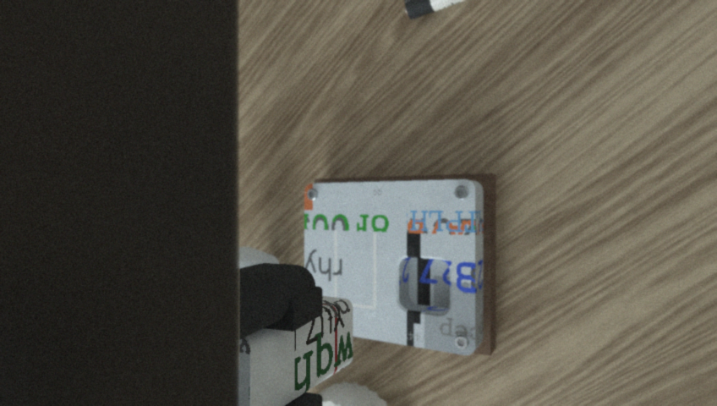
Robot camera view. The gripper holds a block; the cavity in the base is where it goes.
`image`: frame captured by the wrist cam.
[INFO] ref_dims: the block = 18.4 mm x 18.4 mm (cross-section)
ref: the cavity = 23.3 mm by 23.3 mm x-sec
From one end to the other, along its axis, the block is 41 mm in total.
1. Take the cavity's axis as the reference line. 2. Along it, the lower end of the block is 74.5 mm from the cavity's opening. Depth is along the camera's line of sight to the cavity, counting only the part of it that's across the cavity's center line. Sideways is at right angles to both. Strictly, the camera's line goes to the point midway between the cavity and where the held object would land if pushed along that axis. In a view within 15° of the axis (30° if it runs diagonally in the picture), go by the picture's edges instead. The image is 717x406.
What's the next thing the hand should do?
It's lined up and straight, so slide it straight in.
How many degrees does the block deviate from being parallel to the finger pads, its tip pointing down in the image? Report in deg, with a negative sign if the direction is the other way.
0.0
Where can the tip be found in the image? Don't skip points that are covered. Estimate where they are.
(325, 328)
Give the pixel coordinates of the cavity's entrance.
(422, 285)
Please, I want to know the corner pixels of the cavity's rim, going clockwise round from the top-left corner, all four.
(398, 256), (449, 260), (449, 315), (398, 309)
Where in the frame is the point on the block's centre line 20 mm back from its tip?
(280, 348)
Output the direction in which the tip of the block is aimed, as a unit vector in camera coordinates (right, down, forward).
[0.48, 0.00, 0.88]
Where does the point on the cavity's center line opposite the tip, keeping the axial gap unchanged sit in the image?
(330, 328)
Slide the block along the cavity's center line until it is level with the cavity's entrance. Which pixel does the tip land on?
(419, 285)
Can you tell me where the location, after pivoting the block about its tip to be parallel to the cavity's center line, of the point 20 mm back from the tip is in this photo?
(280, 348)
